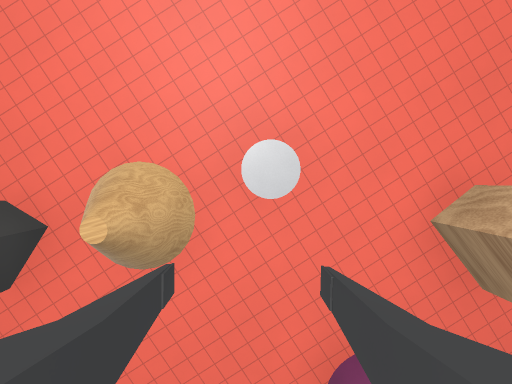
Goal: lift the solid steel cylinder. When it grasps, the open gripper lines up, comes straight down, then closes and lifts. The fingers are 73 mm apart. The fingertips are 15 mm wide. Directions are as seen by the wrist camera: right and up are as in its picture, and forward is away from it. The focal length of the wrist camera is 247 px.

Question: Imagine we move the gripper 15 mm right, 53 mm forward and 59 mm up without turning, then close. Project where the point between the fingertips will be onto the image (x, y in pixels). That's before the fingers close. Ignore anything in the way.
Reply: (271, 170)

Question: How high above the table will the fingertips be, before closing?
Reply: 17 mm

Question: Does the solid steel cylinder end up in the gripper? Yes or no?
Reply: Yes

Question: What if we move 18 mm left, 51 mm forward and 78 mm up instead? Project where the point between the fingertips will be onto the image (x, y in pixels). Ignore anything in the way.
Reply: (224, 142)

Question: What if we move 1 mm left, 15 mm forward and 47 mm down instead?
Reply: (246, 353)

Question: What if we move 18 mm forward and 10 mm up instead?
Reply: (249, 250)

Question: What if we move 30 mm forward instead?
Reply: (249, 262)
